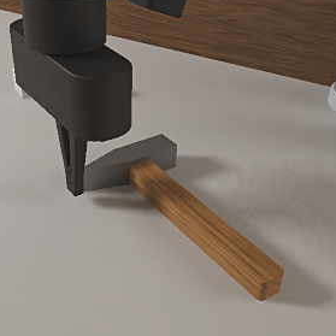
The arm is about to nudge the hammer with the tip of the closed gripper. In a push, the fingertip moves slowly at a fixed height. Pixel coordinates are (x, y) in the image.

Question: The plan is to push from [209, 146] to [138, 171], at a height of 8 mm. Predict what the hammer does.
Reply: It slides along with almost no turn.
